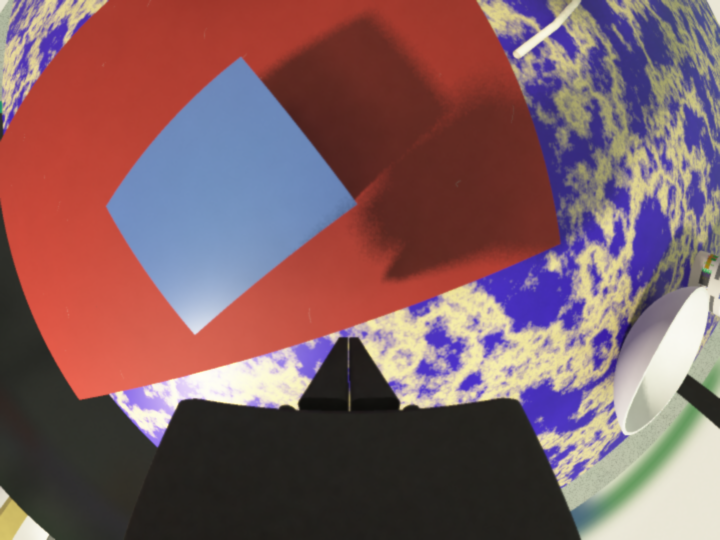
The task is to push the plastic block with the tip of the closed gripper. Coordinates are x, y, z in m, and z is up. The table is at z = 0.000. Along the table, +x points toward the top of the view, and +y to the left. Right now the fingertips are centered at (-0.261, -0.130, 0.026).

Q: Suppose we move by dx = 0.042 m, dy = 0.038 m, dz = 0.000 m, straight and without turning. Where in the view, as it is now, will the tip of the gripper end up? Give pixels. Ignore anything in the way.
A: (252, 244)

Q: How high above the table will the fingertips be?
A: 0.026 m

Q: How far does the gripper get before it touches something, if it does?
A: About 0.037 m
